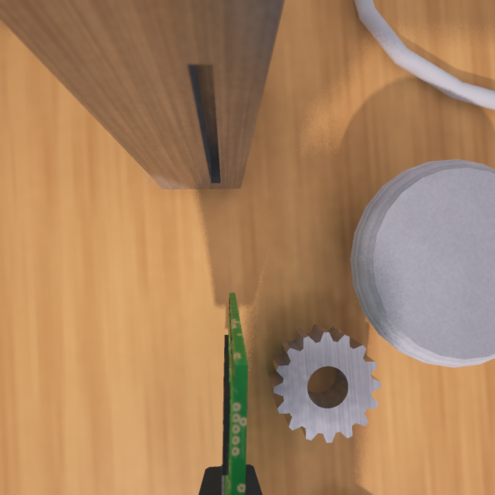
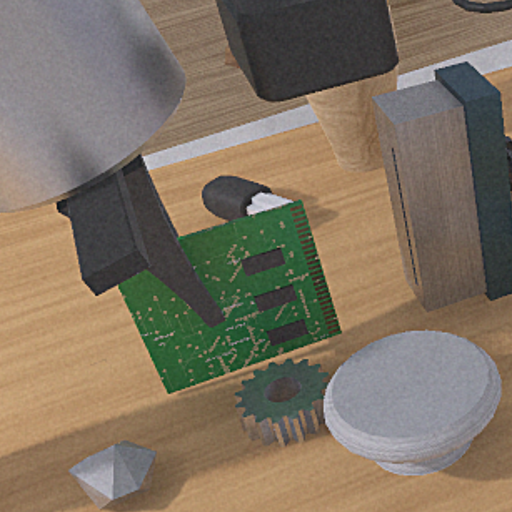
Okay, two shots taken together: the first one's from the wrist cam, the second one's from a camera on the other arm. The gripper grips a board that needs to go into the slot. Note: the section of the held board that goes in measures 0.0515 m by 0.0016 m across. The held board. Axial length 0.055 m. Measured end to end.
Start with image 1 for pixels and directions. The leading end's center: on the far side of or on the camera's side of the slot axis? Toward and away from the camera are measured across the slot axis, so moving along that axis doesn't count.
far side
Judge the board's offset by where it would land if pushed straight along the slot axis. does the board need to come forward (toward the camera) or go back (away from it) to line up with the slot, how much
forward, 6.0 mm
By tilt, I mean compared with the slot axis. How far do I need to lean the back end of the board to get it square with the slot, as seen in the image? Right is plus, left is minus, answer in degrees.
2°
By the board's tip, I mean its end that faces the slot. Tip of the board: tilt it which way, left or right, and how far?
2° to the left
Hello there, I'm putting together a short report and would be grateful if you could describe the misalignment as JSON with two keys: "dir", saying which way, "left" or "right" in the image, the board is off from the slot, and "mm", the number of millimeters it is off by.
{"dir": "right", "mm": 3.7}
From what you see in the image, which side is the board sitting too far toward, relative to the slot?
The right
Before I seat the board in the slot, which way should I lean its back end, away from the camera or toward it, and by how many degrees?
Toward the camera, by 2 degrees.
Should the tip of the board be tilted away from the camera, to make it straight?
Yes
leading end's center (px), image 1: (234, 313)
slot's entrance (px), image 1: (211, 150)
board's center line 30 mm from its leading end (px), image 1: (231, 468)
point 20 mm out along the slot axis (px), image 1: (213, 265)
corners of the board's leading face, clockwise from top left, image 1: (229, 292), (235, 292), (248, 361), (234, 361)
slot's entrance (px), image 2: (405, 219)
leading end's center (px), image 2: (322, 269)
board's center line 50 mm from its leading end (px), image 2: (157, 324)
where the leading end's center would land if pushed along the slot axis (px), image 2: (412, 240)
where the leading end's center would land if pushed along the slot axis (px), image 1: (231, 160)
